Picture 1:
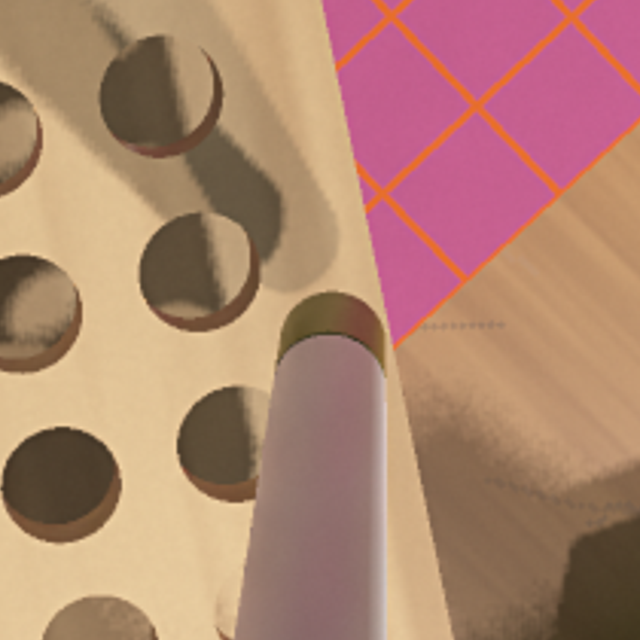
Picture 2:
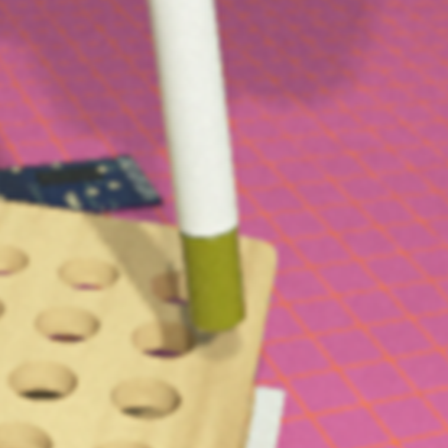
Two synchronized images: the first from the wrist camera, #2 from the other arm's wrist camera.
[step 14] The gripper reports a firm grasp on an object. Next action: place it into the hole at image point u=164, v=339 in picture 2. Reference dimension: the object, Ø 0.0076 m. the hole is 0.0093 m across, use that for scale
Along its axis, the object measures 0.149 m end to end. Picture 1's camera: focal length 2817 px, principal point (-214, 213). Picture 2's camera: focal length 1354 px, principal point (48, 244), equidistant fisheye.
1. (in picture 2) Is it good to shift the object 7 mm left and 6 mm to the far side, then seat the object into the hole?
No. Tilt the object's rear end 11.3° right and 4.0° to the near side, pivoting on its leading end. Then make that move, and guide it straight in.
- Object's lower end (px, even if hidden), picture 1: (332, 339)
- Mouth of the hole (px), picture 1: (199, 272)
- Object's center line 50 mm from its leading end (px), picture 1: (317, 541)
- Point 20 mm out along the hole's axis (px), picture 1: (242, 333)
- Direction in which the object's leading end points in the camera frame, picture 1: [0.20, -0.19, 0.96]
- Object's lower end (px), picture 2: (219, 323)
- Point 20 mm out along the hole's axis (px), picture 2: (175, 215)
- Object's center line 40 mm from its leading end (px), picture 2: (184, 35)
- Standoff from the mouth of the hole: 8 mm
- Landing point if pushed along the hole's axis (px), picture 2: (213, 370)
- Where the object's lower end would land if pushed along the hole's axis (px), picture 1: (313, 315)
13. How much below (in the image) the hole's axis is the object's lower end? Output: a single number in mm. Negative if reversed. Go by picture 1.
+3
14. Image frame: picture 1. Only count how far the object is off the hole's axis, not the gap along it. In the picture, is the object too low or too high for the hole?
It's too low in the picture.
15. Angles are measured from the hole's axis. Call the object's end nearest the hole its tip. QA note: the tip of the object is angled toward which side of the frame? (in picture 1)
Right
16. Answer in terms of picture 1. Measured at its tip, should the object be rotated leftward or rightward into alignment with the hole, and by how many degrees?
Leftward, 11.9°
